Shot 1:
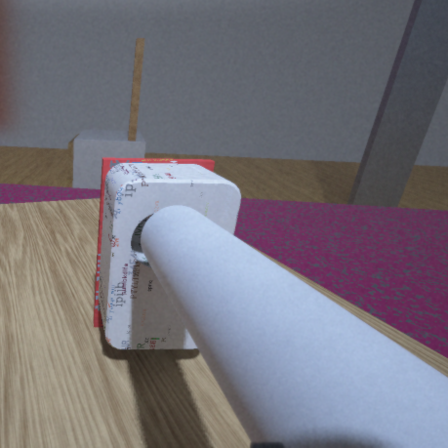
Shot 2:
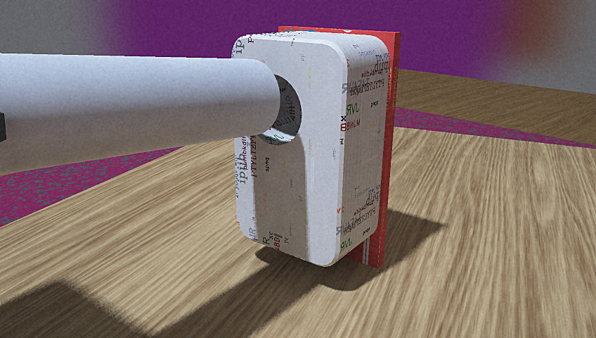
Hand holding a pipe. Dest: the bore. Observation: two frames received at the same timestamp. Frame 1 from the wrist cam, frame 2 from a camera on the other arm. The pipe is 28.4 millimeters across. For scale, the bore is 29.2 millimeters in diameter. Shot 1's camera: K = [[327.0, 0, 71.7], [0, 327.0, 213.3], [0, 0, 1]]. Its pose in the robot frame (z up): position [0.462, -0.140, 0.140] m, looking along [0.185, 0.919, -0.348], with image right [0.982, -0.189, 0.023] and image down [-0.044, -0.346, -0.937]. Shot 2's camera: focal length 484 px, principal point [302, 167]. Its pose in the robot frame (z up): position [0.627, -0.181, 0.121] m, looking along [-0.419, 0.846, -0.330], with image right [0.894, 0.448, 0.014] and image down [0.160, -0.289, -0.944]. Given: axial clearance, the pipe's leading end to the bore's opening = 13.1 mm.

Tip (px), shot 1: [174, 238]
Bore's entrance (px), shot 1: [162, 240]
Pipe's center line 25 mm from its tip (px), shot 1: [197, 262]
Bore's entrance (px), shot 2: [272, 110]
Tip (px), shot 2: [251, 97]
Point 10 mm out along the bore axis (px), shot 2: [256, 114]
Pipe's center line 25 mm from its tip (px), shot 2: [200, 100]
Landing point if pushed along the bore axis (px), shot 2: [273, 92]
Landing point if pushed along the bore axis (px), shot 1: [165, 226]
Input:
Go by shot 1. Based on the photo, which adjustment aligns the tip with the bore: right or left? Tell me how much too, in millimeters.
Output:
0.6 mm left
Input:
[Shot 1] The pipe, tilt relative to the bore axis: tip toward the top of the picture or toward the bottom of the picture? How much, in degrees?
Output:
6° down
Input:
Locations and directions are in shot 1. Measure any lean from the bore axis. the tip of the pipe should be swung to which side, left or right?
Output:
left
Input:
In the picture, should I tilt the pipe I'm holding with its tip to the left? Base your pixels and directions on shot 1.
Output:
Yes
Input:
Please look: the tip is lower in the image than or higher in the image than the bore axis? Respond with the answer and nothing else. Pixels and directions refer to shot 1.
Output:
Higher
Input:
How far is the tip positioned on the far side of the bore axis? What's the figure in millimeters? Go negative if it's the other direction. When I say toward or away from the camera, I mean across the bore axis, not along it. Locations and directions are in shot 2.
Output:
-2.6
